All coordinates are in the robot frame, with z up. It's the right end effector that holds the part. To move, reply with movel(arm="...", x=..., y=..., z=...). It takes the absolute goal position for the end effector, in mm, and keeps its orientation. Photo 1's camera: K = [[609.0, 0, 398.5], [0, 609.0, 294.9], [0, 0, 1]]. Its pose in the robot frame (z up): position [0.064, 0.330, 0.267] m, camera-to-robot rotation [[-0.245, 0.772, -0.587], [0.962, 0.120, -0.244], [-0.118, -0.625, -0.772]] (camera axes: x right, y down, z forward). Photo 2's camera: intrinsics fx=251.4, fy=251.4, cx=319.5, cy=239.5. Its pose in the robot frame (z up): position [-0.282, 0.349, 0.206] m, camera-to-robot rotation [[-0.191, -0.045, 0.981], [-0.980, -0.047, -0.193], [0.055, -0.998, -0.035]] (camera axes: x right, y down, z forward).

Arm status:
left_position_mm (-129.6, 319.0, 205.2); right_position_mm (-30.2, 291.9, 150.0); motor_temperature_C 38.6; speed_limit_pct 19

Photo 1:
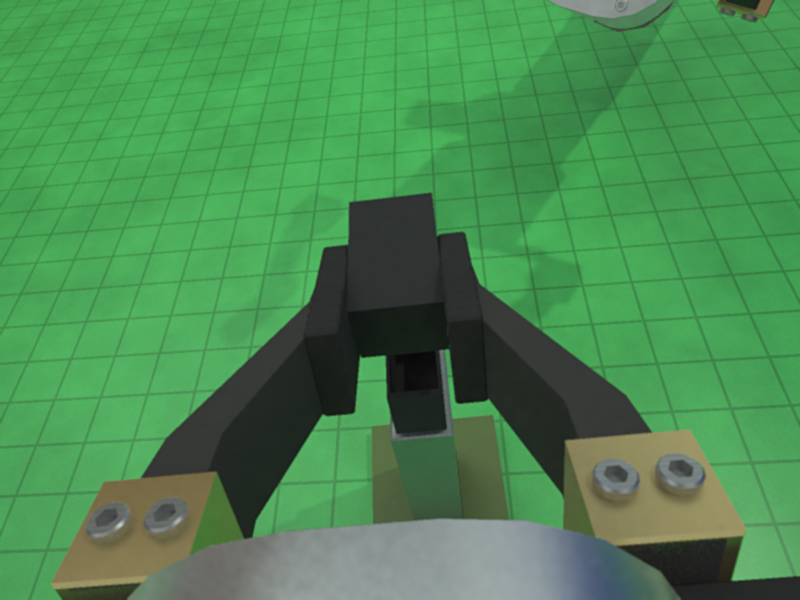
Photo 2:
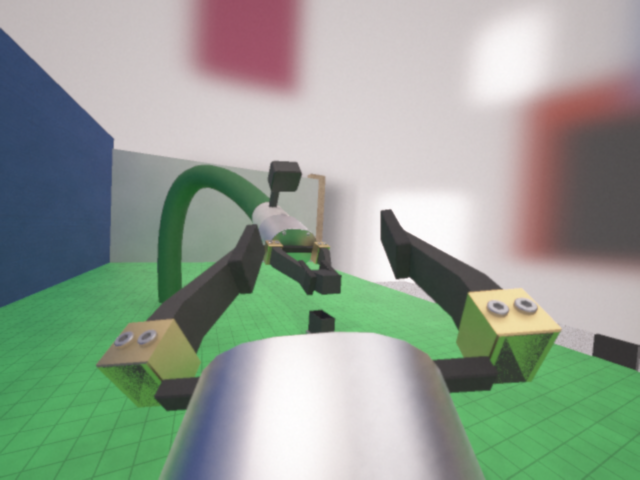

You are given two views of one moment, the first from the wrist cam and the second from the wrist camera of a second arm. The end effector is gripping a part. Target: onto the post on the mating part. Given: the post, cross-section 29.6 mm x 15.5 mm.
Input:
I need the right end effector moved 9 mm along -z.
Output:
movel(arm="right", x=-30.2, y=291.9, z=141.0)
